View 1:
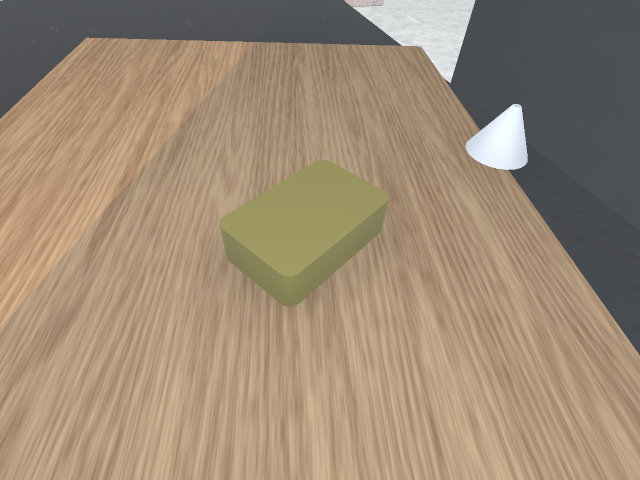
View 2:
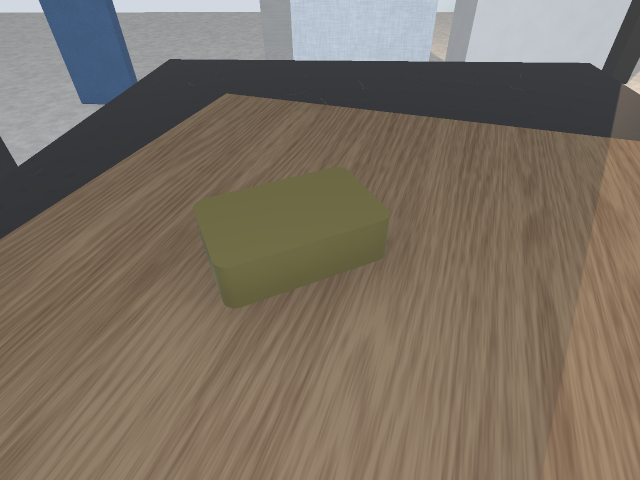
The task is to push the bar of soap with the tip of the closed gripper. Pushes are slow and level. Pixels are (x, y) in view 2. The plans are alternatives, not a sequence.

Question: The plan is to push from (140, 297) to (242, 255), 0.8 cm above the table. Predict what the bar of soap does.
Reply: It slides along with almost no turn.

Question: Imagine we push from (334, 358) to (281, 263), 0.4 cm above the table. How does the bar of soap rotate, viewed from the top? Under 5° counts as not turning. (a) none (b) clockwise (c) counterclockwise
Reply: b

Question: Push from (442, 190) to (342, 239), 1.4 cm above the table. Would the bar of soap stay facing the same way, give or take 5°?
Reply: No.

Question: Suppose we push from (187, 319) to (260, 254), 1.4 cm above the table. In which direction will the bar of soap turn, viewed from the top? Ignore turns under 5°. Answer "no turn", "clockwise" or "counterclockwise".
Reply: no turn

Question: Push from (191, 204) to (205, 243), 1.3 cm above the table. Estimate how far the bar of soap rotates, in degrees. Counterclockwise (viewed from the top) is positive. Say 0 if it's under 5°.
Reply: 21

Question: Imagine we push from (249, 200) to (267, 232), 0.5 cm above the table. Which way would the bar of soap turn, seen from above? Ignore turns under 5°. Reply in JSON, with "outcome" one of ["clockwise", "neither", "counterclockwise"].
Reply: {"outcome": "counterclockwise"}

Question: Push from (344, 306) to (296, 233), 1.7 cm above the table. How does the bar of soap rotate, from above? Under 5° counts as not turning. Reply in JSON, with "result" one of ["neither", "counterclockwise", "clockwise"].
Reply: {"result": "neither"}
